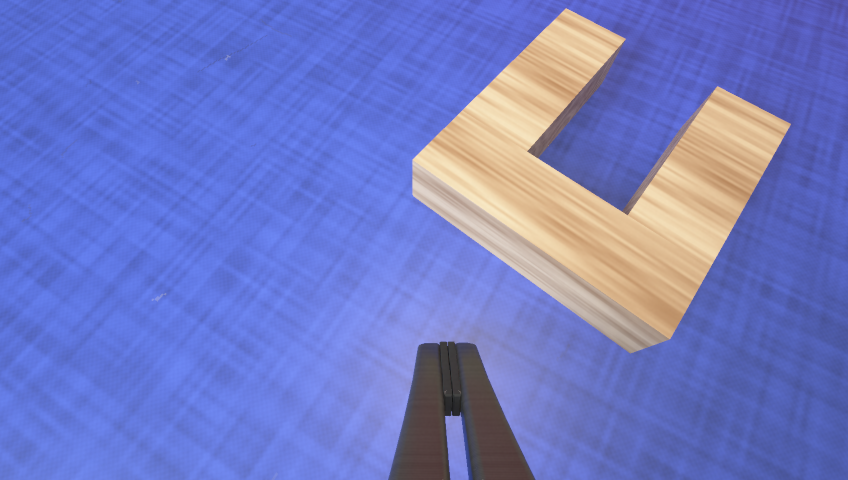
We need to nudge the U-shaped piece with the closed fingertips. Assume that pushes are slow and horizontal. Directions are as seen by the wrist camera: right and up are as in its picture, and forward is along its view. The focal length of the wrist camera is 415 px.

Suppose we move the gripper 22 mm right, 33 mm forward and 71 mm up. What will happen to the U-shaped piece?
It slides, and turns clockwise by about 25° (seen from above).
